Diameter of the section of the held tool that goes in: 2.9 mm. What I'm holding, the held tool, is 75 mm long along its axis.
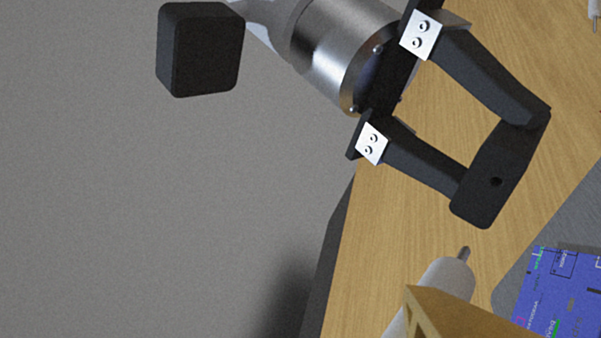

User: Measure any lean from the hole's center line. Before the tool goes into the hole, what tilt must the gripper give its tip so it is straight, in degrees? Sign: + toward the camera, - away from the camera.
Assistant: +15.8°
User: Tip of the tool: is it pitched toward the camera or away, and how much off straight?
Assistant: Away, 15.8°
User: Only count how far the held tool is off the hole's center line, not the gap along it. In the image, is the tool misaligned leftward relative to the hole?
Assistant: No
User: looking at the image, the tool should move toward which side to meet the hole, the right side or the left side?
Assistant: the left side
